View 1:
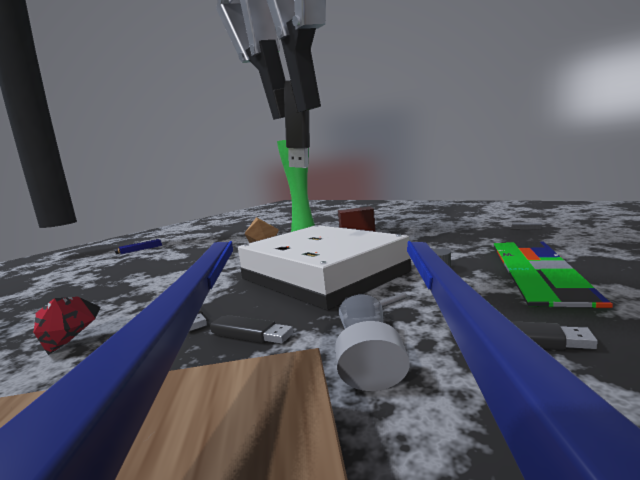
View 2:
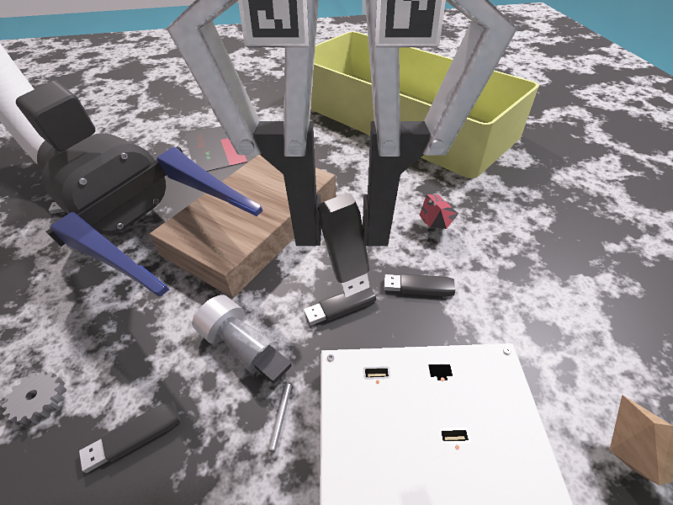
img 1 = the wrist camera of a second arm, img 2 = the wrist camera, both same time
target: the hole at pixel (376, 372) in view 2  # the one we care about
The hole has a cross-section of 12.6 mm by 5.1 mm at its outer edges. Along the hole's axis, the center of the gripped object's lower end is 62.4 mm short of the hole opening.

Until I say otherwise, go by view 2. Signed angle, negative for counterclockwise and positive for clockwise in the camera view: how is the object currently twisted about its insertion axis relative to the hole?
-19.8°
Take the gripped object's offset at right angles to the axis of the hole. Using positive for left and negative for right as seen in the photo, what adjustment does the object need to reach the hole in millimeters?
-12.4 mm
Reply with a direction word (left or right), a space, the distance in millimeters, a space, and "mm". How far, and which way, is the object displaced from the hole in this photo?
left 12.4 mm
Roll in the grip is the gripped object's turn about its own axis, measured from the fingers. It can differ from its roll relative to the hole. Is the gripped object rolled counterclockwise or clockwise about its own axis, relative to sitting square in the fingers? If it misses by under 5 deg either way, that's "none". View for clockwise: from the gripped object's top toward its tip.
Counterclockwise
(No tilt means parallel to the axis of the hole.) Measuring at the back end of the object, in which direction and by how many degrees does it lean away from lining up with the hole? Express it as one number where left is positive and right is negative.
+8.0°
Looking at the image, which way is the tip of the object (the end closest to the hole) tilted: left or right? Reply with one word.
right
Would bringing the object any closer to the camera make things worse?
No
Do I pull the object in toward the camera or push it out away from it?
Pull it in toward the camera, 8.5 mm.
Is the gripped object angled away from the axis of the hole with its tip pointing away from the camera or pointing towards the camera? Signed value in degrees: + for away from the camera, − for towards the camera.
1.2
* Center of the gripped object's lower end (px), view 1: [298, 166]
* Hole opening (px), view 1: [310, 254]
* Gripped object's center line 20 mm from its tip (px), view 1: [297, 134]
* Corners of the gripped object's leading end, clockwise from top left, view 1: [288, 166], [292, 166], [308, 167], [304, 167]
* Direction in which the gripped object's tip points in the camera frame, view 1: [0.01, 0.94, 0.33]
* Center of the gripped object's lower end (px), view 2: [355, 289]
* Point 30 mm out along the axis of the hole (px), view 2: [379, 344]
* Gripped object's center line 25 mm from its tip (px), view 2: [347, 251]
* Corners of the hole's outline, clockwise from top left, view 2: [364, 368], [387, 368], [388, 376], [365, 377]
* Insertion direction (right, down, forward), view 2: [0.02, 0.69, 0.73]
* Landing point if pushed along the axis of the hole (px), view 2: [355, 357]
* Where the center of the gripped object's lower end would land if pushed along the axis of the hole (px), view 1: [309, 260]
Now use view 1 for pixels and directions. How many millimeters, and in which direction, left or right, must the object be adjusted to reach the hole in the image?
1.0 mm, right
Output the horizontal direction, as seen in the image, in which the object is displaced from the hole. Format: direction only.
left
